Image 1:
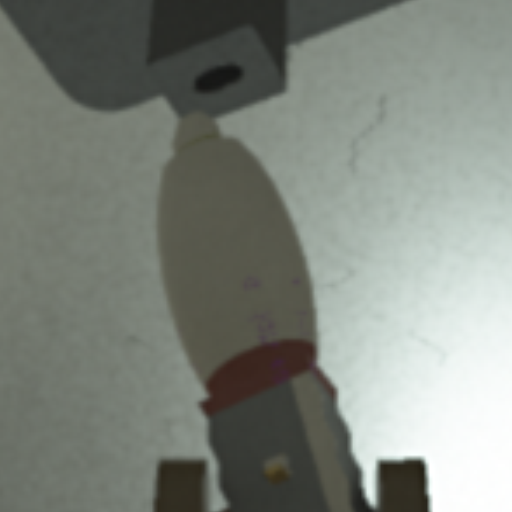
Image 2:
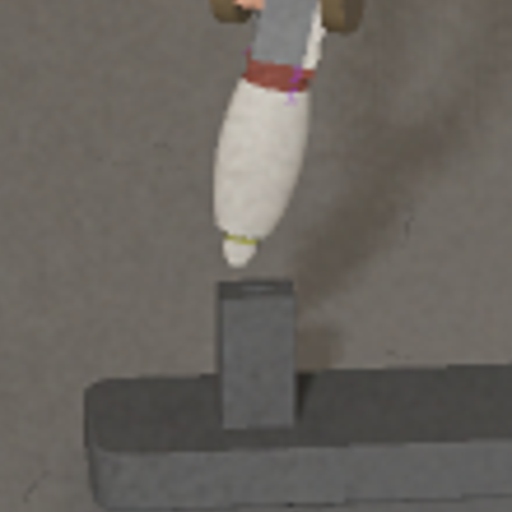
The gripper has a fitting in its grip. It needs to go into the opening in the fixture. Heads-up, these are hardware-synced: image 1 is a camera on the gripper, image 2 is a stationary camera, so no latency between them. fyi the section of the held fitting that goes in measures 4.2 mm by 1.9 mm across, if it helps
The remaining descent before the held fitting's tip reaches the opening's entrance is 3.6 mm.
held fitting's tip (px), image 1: [190, 118]
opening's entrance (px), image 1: [217, 78]
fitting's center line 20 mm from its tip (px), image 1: [242, 305]
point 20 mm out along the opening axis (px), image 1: [209, 254]
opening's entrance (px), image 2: [255, 288]
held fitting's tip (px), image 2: [236, 263]
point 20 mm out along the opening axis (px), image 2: [254, 140]
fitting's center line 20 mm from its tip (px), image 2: [266, 124]
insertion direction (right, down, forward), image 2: [0.00, 0.96, 0.30]
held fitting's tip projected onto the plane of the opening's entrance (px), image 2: [237, 289]
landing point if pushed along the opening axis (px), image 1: [191, 90]
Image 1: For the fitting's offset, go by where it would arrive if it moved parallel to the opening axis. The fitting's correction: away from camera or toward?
Toward the camera.
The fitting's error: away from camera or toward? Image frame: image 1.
Away from the camera.
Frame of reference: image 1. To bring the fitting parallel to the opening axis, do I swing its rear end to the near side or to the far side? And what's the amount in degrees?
2° to the near side
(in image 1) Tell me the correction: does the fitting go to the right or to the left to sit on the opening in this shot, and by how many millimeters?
To the right, 2.0 millimeters
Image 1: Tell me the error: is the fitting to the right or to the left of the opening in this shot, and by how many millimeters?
To the left, 2.0 millimeters
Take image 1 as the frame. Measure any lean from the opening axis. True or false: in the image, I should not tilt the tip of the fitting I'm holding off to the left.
True
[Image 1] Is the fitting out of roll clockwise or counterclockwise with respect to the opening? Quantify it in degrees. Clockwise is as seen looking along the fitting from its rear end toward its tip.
1° clockwise
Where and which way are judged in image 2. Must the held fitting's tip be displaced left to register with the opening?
no
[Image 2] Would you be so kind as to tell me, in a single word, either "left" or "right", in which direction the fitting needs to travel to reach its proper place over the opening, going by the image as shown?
right
